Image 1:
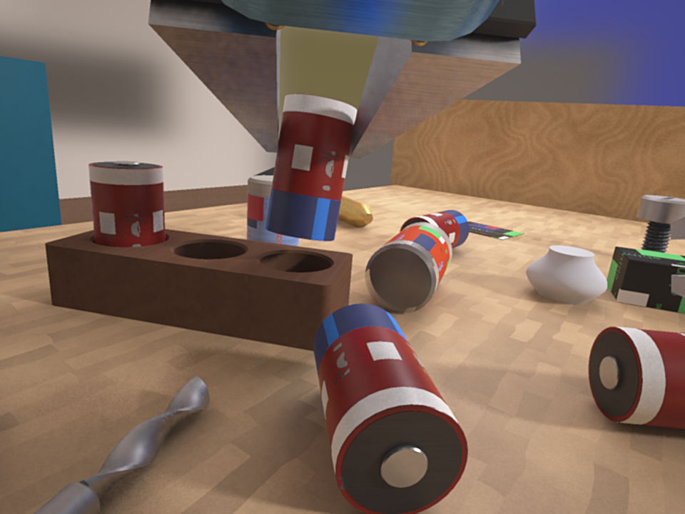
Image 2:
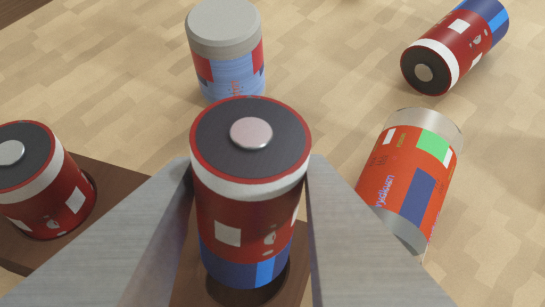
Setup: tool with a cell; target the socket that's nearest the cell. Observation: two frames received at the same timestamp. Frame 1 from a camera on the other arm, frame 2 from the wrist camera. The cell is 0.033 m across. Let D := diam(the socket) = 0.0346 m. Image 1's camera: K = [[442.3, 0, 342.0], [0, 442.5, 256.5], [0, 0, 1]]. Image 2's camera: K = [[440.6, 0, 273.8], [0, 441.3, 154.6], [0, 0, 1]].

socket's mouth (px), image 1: [295, 260]
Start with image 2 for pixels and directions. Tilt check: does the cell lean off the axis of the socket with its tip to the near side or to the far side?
near side
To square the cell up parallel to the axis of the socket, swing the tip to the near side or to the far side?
far side
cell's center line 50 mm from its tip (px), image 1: [317, 127]
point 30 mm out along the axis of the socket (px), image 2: [234, 232]
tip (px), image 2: [244, 247]
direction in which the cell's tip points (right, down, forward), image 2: [-0.08, 0.65, 0.75]
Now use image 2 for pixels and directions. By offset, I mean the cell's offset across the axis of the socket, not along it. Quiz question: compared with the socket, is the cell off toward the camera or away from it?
Away from it
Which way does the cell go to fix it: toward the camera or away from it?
Toward the camera, 1.3 mm.
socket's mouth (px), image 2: [243, 263]
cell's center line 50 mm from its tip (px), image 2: [249, 161]
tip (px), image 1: [300, 234]
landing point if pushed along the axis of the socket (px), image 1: [298, 259]
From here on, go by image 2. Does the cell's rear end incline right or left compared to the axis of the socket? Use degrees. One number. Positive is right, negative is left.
+8
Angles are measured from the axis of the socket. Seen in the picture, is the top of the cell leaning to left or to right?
right
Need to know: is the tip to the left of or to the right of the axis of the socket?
right
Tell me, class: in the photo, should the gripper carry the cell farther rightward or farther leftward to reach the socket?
It should carry it farther leftward.
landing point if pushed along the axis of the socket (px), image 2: [247, 259]
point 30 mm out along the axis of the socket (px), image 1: [298, 197]
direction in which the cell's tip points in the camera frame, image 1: [-0.17, 0.97, 0.14]
